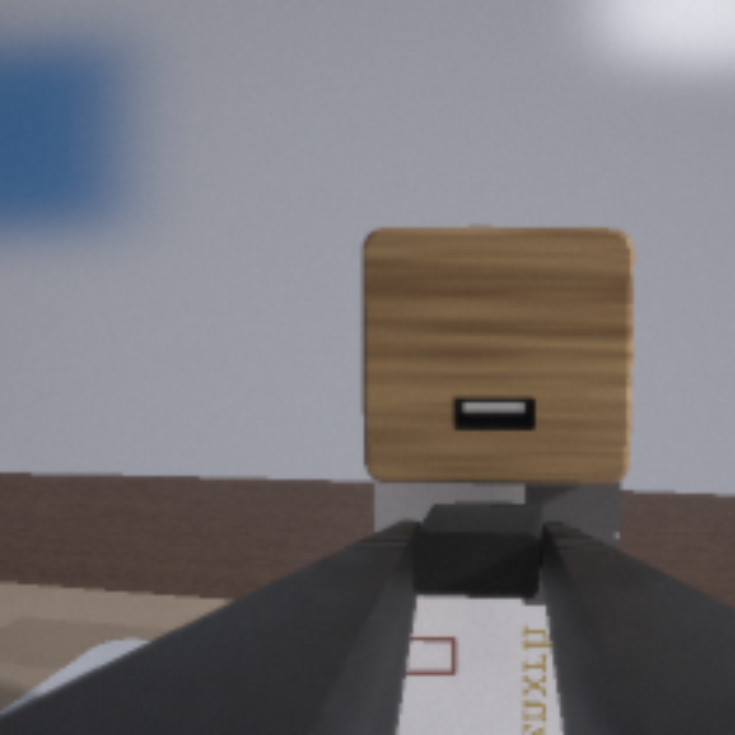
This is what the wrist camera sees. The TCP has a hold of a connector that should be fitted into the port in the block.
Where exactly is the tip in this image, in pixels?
[492, 516]

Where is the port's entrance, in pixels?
[494, 413]

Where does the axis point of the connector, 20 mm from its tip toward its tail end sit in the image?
[482, 546]

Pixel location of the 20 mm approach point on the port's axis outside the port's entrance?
[491, 430]

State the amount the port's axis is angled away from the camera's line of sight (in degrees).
7

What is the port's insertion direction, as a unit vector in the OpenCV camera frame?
[0.02, -0.24, 0.97]

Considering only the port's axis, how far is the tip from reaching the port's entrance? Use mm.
Can't tell exactly when looking along the axis: roughly 0 to 6 mm. A side view would help.

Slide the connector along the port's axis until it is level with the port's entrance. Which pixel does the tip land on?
[493, 515]

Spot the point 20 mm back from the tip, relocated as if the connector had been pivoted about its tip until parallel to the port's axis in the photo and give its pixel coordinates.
[489, 548]

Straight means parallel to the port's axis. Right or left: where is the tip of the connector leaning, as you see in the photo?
right

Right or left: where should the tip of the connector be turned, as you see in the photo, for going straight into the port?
left

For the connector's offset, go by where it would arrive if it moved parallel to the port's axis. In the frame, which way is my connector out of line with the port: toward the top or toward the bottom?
bottom

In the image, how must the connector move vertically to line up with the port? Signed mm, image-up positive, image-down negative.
+16.1 mm
